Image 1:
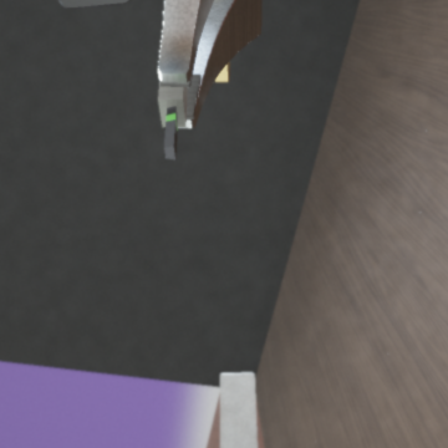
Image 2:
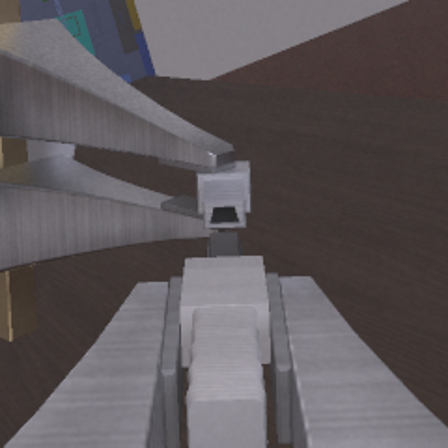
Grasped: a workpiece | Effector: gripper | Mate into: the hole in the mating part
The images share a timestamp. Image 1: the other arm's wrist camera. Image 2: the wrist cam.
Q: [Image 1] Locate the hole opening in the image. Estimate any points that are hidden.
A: (237, 382)

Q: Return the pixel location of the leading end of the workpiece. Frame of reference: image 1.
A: (169, 153)

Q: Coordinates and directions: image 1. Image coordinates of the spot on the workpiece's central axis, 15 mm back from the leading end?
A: (172, 109)

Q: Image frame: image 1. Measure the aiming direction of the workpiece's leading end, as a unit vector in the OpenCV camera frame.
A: [0.02, 0.83, -0.56]

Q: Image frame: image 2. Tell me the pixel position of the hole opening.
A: (224, 215)

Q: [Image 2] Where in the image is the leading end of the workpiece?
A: (224, 241)

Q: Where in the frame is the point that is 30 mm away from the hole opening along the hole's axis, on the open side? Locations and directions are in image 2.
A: (225, 274)

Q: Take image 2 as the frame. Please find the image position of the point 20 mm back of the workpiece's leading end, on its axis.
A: (225, 308)

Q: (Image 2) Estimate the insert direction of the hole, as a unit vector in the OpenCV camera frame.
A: [-0.01, -0.06, 1.00]

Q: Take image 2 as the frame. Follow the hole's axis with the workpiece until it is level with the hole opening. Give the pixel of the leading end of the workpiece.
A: (222, 140)

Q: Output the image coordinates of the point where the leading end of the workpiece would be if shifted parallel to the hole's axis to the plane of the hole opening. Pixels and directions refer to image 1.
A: (154, 384)

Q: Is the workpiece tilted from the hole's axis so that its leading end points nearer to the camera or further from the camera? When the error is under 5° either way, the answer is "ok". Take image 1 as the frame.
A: ok

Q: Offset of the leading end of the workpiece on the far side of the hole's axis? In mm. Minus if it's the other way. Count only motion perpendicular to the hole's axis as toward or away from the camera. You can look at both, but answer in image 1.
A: 1.4

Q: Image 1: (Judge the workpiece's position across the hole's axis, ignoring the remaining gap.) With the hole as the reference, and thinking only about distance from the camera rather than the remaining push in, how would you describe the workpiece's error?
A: Further from the camera than the target

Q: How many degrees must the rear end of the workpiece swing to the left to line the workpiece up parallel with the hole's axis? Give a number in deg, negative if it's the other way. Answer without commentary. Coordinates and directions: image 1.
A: 0

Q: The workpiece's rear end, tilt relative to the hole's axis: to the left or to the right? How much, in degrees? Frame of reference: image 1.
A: 0°

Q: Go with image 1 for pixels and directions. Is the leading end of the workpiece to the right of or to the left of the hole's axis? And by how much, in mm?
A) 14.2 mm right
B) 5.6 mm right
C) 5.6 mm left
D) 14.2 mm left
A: D

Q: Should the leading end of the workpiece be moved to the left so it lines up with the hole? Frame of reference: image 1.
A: no
